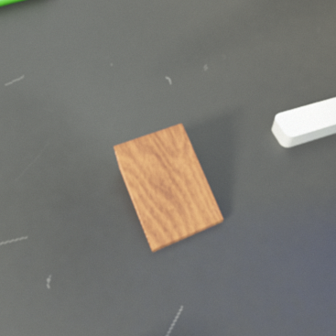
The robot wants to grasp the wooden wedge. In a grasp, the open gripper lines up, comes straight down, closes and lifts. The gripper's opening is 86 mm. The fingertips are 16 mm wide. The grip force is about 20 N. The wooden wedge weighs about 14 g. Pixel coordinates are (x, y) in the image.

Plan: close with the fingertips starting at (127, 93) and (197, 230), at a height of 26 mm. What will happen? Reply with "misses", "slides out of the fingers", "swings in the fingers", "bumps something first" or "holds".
misses
